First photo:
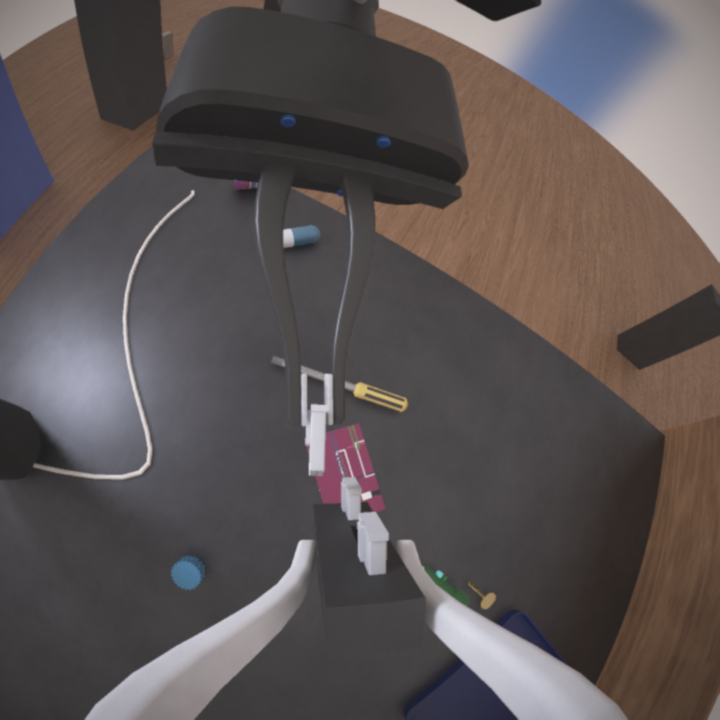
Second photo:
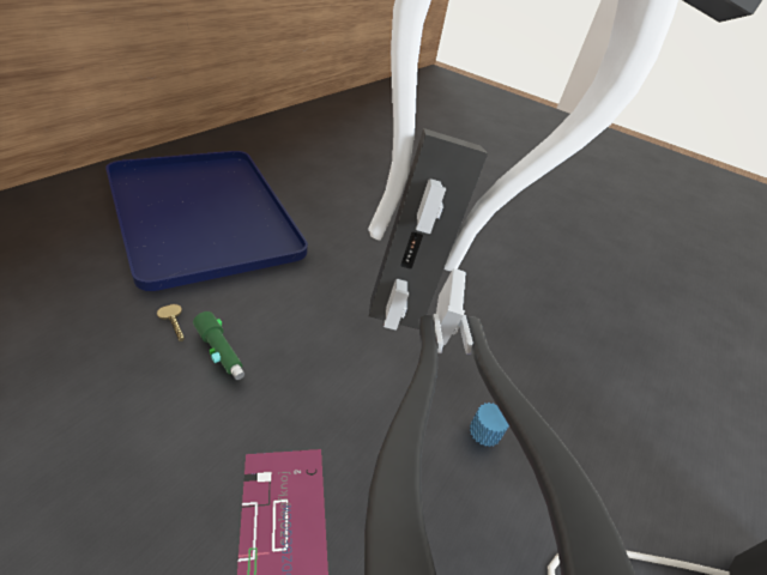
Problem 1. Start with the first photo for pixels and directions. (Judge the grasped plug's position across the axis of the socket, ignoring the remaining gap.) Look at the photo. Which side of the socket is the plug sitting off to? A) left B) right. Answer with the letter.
A
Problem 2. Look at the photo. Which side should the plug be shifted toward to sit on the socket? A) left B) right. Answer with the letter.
B
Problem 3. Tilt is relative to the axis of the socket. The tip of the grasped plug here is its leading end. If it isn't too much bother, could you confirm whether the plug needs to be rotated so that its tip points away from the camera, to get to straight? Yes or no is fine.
Yes
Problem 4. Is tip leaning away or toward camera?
toward
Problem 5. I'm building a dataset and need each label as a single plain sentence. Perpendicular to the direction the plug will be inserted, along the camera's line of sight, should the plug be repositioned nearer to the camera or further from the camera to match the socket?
It should be repositioned further from the camera.
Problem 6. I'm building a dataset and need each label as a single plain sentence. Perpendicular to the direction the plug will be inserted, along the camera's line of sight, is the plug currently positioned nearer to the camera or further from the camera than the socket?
It is positioned nearer to the camera.
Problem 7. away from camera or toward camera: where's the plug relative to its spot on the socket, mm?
toward camera, 2 mm
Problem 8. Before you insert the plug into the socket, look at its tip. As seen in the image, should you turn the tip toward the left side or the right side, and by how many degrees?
The right side, 1.8 degrees
